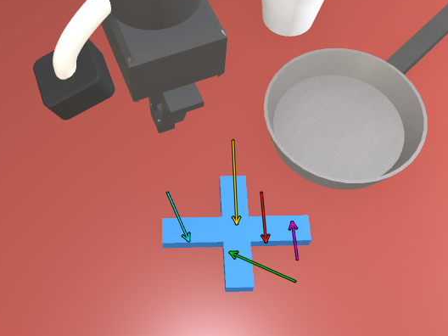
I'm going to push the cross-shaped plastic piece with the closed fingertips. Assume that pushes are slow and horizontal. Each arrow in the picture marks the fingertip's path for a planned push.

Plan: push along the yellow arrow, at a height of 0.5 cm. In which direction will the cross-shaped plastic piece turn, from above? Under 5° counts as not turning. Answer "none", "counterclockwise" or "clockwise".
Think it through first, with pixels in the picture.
The push goes from [233, 140] to [236, 223].
In the picture, it goes mostly down.
The center of mass is at [235, 231].
The push's line passes through the center of mass.
Pushing down, through the center of mass, slides it with almost no turn.
Answer: none
